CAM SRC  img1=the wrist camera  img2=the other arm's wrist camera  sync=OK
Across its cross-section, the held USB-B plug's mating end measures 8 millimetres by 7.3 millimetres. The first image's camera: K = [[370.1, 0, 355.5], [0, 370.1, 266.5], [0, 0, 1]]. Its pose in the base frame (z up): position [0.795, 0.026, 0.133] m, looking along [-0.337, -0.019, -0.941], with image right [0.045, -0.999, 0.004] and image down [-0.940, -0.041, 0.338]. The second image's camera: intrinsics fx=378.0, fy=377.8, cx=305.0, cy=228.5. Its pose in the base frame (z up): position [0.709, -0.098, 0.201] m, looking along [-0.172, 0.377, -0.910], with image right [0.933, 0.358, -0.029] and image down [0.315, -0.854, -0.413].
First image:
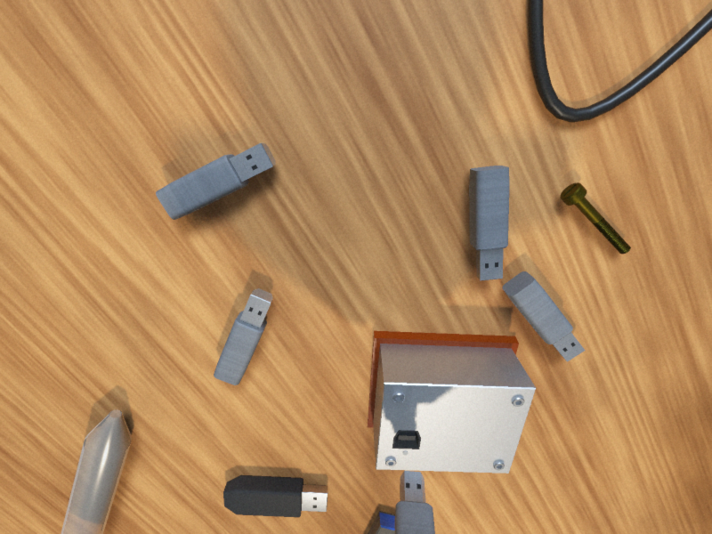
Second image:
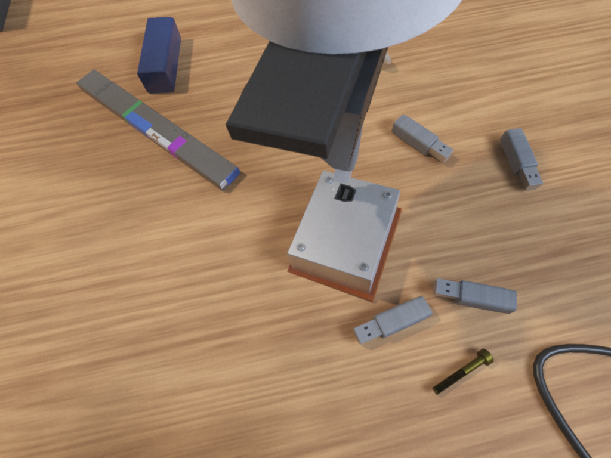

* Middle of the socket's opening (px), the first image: (407, 439)
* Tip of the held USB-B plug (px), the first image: (412, 478)
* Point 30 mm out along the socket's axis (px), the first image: (419, 523)
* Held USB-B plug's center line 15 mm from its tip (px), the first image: (413, 522)
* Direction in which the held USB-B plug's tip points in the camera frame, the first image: [0.10, -0.36, 0.93]
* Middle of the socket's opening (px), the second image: (345, 193)
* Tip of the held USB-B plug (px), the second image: (342, 177)
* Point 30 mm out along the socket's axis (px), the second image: (345, 159)
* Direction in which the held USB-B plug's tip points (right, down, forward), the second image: [0.02, 0.51, 0.86]
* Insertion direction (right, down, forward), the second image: [0.11, 0.44, 0.89]
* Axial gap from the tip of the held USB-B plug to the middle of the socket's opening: 0.015 m
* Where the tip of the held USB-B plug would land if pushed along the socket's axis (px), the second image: (343, 192)
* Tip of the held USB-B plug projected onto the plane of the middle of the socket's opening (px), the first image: (406, 442)
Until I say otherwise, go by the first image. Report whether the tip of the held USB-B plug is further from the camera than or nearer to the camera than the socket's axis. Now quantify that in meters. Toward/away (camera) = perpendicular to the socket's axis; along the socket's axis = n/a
Further, 0.001 m
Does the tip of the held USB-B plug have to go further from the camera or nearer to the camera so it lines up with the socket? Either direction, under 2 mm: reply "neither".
neither
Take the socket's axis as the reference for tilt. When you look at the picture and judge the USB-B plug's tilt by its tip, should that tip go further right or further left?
The tip should go further left.
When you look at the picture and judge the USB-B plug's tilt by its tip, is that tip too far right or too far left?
The tip is too far right.
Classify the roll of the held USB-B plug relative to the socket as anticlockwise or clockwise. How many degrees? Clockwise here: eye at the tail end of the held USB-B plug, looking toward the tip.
Anticlockwise, 3°
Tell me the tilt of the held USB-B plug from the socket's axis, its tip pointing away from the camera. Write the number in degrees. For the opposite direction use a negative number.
4
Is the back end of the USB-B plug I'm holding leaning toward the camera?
Yes.
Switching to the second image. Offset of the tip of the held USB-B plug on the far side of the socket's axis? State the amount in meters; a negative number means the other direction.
0.000
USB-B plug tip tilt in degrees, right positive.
-5
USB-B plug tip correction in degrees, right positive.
5
